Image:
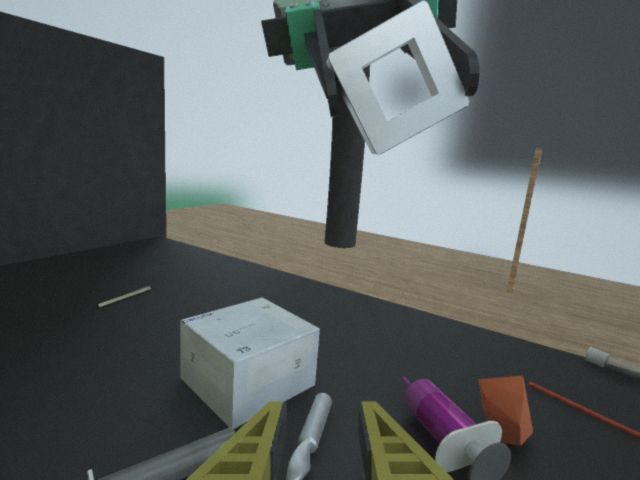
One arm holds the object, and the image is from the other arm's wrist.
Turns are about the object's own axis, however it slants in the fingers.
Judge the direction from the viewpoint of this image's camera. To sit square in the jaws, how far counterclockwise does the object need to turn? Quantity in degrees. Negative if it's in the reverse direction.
-20

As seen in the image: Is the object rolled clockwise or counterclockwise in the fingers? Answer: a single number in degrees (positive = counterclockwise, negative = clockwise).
20

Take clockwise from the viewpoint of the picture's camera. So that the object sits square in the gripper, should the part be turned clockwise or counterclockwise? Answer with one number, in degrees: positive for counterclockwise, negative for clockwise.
-20
